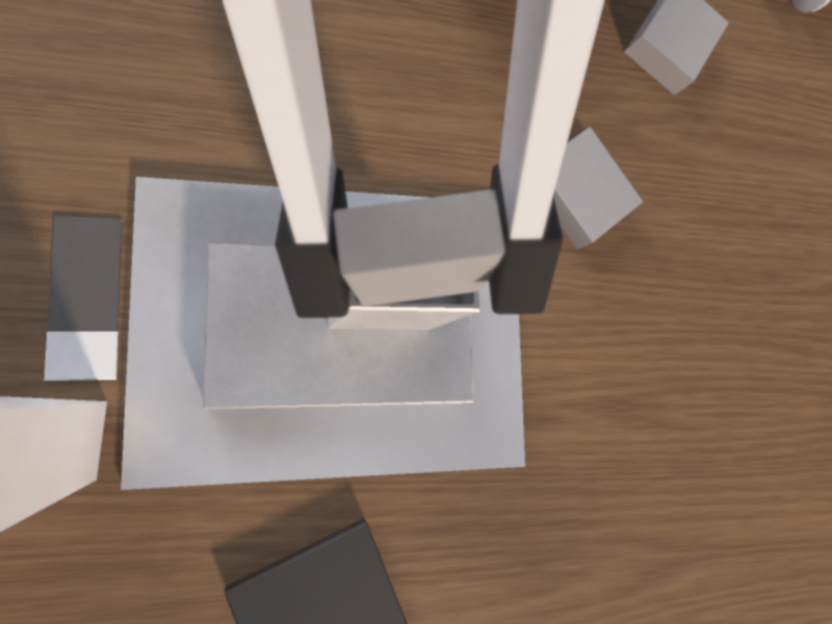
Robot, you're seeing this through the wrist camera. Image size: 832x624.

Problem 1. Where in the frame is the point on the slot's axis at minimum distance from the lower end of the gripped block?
(420, 274)
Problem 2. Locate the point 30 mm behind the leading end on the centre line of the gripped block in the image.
(418, 235)
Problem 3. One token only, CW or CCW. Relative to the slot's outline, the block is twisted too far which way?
CCW
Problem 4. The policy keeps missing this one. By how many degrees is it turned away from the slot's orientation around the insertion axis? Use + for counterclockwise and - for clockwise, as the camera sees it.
6°
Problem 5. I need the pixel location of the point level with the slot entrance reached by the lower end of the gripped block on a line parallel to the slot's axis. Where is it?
(414, 277)
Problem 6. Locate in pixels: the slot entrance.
(416, 277)
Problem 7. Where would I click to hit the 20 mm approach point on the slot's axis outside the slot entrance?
(443, 257)
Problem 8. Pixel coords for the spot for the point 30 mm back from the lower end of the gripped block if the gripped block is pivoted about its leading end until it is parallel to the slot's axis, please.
(467, 238)
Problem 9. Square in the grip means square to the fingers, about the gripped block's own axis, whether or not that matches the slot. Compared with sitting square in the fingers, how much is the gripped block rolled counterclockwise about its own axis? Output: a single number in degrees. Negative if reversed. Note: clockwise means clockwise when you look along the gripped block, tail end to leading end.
7
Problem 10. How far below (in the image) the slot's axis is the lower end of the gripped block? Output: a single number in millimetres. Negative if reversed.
0
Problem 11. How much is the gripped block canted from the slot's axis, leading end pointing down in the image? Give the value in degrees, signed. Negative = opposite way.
1
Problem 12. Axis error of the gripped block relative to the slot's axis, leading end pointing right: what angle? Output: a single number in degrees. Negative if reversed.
15
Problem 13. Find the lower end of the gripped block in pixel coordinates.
(419, 274)
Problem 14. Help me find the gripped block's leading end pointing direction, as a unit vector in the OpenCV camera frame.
[0.01, 0.15, 0.99]
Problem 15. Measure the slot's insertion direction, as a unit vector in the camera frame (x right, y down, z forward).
[-0.26, 0.13, 0.96]
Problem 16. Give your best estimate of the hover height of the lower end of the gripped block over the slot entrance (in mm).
4 mm
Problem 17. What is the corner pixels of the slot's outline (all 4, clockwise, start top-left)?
(355, 249), (472, 254), (474, 304), (355, 302)
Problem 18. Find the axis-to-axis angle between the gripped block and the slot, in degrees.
15 degrees
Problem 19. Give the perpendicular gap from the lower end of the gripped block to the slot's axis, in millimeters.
0 mm
